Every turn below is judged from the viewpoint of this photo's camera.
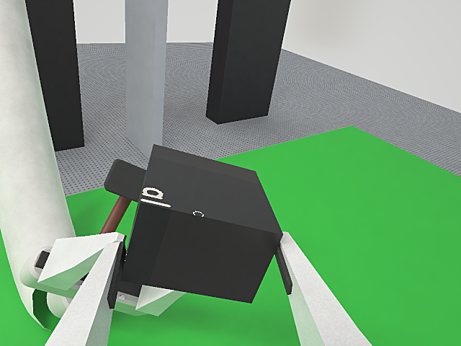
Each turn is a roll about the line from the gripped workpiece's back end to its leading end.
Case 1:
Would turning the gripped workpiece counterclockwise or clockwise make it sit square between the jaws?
Counterclockwise
